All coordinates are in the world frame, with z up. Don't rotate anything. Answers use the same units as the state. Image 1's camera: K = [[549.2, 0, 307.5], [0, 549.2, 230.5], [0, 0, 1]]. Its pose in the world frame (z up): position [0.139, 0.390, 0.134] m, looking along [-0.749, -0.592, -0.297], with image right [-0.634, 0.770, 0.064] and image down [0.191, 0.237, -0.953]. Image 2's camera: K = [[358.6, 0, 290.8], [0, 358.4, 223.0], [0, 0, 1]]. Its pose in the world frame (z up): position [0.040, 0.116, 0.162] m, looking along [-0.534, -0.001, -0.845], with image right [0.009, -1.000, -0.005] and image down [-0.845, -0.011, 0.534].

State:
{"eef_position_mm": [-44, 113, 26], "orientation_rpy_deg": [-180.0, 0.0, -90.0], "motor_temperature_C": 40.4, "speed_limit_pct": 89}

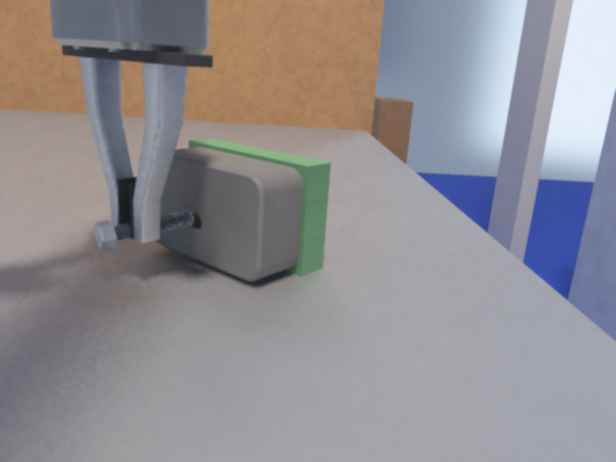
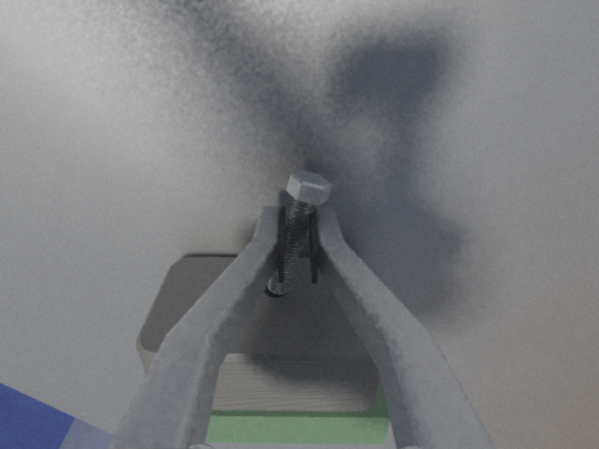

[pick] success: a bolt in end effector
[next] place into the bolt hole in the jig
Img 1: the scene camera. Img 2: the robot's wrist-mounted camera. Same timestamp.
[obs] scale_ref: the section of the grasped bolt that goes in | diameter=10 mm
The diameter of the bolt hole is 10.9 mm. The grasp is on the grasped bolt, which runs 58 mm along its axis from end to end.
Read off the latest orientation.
[-180.0, 0.0, -90.0]
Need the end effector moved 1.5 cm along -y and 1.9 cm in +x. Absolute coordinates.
[-25, 98, 26]
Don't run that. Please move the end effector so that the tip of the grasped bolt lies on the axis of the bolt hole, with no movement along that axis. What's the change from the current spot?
[0, 1, -3]
